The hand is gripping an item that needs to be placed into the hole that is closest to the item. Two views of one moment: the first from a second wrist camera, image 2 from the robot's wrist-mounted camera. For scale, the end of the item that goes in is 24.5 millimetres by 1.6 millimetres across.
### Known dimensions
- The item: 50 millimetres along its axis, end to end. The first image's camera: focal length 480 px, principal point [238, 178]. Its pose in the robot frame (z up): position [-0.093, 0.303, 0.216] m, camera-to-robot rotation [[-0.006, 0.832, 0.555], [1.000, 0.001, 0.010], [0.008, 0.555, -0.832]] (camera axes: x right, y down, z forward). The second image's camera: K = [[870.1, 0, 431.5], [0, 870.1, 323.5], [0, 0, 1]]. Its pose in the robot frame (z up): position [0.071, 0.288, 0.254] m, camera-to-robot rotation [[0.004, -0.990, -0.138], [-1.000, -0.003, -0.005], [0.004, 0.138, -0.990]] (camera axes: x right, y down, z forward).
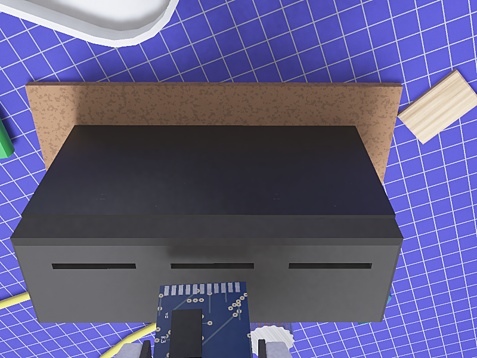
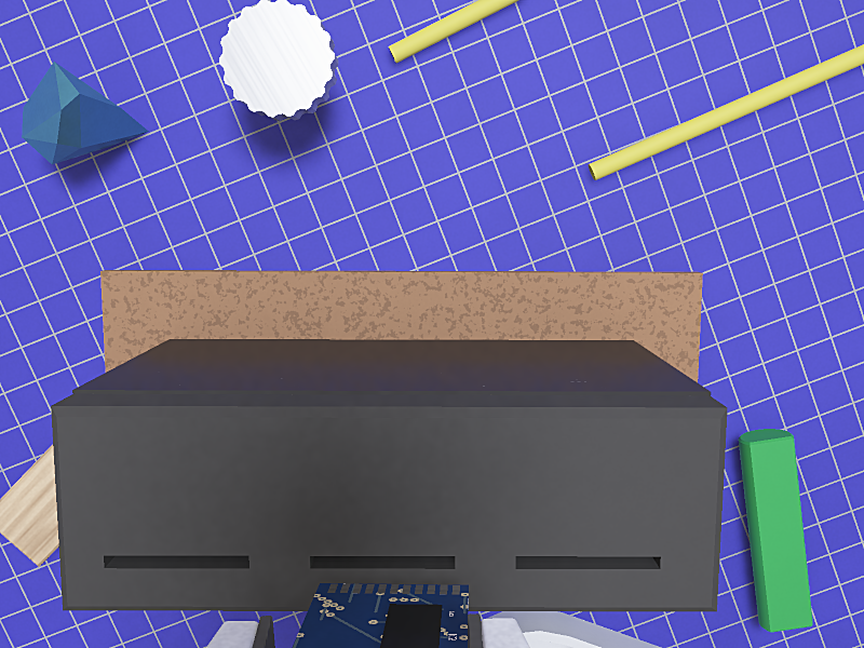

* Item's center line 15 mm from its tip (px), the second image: [384, 630]
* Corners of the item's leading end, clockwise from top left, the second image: [320, 582], [468, 584], [468, 593], [320, 591]
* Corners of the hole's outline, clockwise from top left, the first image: [170, 263], [254, 263], [253, 268], [171, 268]
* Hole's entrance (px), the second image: [382, 562]
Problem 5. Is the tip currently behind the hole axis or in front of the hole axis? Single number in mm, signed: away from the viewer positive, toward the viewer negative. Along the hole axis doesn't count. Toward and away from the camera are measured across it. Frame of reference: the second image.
0.5
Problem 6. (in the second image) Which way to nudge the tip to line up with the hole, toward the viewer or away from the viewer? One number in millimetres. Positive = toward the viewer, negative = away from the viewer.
0.5
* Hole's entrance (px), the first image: [212, 266]
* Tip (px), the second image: [394, 588]
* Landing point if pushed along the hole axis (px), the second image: [395, 566]
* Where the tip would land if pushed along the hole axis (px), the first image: [204, 264]
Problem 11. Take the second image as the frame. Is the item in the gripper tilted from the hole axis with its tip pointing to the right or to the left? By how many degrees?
Right, 3 deg
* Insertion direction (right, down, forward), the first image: [-0.01, -0.55, 0.83]
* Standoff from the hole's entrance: 8.5 mm
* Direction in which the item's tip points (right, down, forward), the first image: [-0.06, -0.58, 0.82]
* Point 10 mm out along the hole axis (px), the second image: [379, 587]
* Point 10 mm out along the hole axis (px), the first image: [211, 290]
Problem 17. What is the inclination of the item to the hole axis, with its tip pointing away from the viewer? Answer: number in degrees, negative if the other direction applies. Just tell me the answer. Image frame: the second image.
1
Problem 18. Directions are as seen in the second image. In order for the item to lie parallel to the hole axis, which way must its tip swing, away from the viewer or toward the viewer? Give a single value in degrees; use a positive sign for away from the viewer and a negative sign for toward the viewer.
-1
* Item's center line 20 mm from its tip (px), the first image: [203, 344]
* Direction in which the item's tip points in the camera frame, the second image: [0.05, -0.11, 0.99]
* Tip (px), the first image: [203, 284]
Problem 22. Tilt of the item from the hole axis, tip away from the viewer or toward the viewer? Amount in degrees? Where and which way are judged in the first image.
Toward, 1 deg
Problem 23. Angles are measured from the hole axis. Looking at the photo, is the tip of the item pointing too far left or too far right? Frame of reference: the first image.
It's pointing too far left.
